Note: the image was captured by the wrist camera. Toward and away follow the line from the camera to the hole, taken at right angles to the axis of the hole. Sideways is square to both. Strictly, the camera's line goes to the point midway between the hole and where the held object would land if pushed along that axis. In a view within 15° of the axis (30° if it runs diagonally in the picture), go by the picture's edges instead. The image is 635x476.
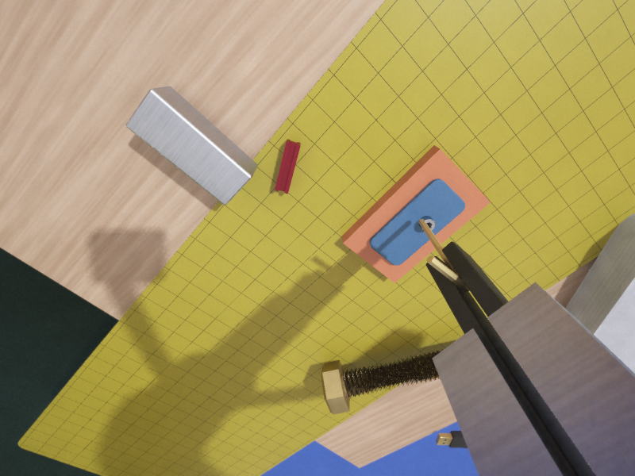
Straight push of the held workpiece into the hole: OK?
No. Roll the held workpiece 2 degrees clockwise, as seen from its rear end. Move the held workpiece 1.5 mm right and 6.8 mm to the far side. Then slide it straight in.
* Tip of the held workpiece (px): (421, 221)
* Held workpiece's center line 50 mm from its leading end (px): (458, 276)
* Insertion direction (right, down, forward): [-0.03, -0.48, 0.88]
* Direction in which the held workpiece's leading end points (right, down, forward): [-0.01, -0.49, 0.87]
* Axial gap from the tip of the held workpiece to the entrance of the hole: 2.6 mm
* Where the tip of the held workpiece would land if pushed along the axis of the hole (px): (419, 219)
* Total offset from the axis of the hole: 6.9 mm
